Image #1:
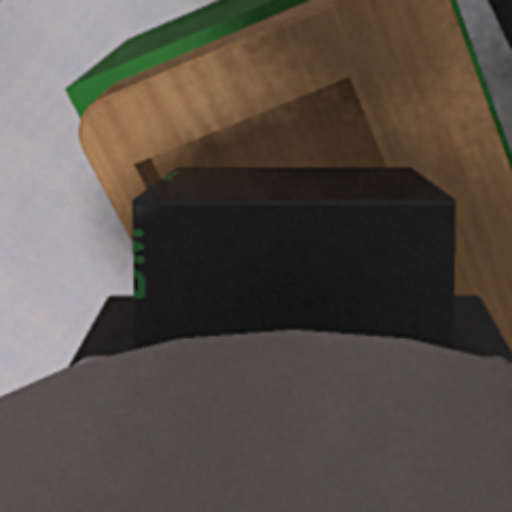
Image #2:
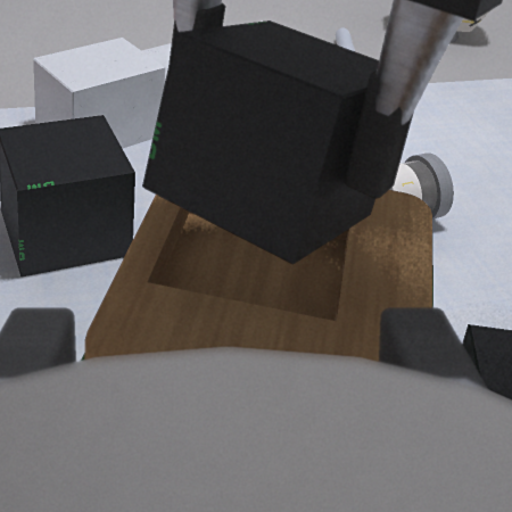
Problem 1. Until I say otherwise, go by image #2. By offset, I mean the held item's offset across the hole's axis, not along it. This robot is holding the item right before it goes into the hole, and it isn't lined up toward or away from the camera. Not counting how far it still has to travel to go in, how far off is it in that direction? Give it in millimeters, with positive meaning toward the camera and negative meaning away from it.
+4.5 mm
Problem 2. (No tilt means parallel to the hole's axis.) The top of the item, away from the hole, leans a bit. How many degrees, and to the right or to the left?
7.4° to the right
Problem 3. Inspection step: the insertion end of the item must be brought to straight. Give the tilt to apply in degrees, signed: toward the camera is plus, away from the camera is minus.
-11.7°
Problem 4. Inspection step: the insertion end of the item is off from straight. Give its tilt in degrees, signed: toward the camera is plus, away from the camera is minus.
11.7°
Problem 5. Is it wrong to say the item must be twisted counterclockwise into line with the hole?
No
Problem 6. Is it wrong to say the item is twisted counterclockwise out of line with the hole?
Yes
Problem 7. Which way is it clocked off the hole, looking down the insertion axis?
Clockwise
